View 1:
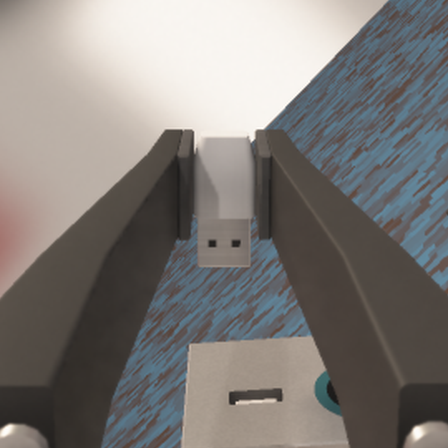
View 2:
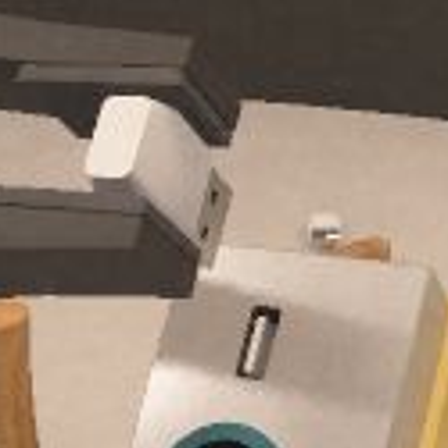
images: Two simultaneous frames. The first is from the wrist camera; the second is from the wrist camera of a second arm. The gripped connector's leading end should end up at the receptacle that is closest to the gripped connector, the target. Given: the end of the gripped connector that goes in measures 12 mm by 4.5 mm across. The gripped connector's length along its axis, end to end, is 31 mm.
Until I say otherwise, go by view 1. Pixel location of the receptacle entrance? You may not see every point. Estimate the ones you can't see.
(255, 396)
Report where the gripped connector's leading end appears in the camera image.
(224, 263)
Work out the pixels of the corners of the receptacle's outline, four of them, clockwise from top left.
(228, 391), (281, 388), (283, 401), (228, 404)
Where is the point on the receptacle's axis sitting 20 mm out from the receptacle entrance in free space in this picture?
(251, 318)
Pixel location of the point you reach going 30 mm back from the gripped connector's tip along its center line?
(224, 136)
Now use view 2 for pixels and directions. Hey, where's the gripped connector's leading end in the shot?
(208, 228)
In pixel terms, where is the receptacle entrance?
(258, 342)
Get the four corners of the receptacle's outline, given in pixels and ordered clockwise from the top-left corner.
(253, 304), (282, 308), (263, 381), (234, 376)
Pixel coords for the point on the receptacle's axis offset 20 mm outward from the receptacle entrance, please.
(213, 296)
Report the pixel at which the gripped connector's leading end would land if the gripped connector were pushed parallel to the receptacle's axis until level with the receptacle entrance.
(282, 313)
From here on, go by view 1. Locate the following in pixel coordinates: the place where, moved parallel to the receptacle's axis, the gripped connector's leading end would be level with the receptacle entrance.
(232, 390)
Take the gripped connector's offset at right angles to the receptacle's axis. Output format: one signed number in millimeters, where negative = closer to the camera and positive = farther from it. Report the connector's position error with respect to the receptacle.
2.9
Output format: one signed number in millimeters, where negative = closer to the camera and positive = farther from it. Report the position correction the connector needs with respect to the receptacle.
-2.9
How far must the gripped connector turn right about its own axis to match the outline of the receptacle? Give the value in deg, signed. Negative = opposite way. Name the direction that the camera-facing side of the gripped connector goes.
0
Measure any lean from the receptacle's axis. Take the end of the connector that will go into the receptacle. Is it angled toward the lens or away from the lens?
Toward the lens
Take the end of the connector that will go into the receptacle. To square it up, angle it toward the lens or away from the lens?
Away from the lens
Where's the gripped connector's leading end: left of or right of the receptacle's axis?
Left
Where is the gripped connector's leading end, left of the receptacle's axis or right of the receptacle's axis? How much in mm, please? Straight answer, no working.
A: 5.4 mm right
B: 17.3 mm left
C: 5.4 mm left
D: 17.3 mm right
C
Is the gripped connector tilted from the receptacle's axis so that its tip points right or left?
Left
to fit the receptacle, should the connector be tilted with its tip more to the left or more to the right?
right
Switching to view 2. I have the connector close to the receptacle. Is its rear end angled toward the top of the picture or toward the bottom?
Bottom
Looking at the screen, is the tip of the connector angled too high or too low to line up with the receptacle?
Too high
